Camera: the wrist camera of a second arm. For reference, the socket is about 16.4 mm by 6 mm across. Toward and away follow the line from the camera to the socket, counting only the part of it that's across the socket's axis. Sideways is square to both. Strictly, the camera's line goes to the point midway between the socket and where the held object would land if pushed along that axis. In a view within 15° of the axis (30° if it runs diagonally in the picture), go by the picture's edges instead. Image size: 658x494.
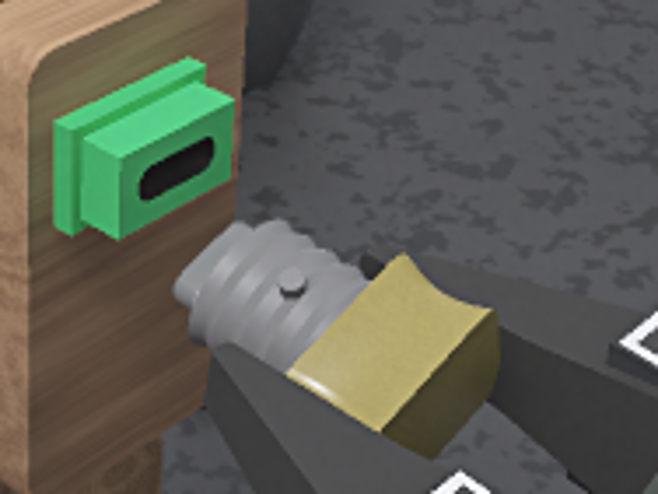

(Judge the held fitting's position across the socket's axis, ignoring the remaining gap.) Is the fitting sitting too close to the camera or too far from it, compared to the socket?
Too far
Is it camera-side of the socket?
No.
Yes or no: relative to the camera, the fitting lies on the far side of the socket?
Yes
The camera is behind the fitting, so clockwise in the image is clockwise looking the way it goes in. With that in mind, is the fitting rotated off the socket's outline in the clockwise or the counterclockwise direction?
It's rotated off in the counterclockwise direction.
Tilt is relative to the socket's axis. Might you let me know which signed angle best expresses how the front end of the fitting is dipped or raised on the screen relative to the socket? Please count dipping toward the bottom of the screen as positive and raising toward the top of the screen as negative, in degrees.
-5°
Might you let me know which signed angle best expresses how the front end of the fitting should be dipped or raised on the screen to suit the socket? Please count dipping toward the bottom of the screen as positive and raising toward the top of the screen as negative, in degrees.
+5°
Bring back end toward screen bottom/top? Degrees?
Toward screen top, 5°
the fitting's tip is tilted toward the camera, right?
yes
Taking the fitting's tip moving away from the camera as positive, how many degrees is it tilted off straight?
-5°
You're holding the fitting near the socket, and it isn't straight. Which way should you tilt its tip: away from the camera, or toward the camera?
away
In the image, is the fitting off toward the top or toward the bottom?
Bottom
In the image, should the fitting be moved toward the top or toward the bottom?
Top
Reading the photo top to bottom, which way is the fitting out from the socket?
Toward the bottom
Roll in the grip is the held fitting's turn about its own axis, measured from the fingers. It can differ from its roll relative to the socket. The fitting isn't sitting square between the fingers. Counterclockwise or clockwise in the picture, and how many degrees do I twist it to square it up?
Clockwise, 23°
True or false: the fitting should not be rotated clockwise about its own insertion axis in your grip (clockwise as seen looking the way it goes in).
False
